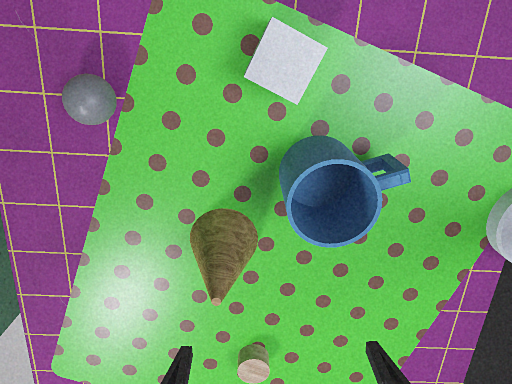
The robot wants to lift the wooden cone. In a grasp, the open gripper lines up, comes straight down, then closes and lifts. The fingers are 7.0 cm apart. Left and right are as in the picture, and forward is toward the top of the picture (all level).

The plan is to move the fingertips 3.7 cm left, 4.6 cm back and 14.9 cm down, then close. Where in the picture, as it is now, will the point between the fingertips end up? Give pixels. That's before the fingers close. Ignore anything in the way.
(218, 256)

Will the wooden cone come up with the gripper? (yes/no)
no
